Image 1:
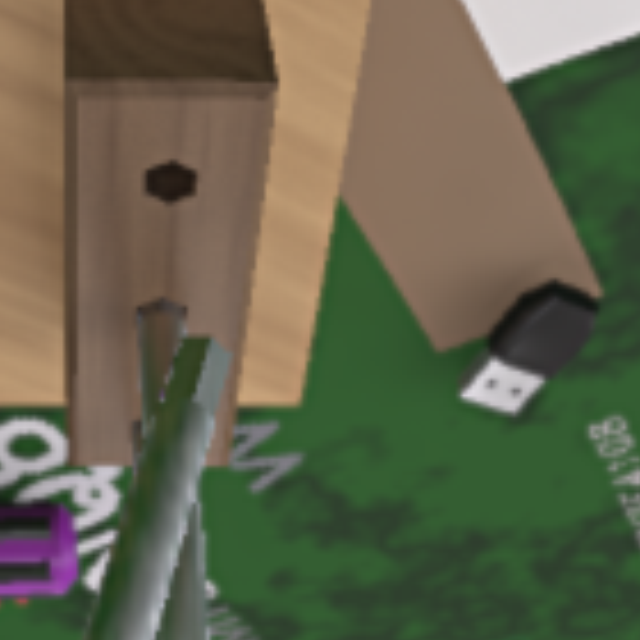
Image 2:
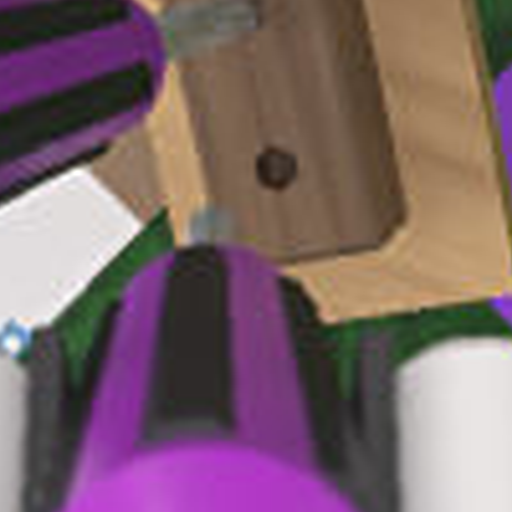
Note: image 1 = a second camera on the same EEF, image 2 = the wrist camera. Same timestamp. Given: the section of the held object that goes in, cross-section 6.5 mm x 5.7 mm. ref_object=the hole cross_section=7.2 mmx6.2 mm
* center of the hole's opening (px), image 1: (169, 183)
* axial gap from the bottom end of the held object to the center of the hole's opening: 31 mm
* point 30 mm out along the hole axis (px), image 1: (184, 358)
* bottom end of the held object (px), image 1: (203, 352)

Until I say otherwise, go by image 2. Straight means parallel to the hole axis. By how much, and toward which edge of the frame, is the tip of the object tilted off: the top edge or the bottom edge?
4° toward the bottom edge
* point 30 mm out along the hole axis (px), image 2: (224, 206)
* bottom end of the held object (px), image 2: (212, 226)
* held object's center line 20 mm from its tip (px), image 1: (162, 491)
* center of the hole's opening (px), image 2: (276, 169)
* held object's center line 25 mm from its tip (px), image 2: (212, 255)
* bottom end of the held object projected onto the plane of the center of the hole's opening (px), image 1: (186, 170)
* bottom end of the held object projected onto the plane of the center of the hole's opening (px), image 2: (267, 185)

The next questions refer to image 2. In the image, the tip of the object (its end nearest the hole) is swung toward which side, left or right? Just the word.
left

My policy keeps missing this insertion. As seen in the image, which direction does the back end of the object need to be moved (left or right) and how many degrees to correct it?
Left, 15 degrees

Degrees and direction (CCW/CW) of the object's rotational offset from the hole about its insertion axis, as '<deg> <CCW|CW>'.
13 CW

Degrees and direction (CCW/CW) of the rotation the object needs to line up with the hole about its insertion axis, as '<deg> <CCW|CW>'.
13 CCW

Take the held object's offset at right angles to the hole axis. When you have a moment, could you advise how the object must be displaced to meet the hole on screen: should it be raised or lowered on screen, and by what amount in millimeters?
Raised, 3 mm

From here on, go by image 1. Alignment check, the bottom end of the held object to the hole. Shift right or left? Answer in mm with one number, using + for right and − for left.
-2

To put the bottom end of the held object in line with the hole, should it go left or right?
left
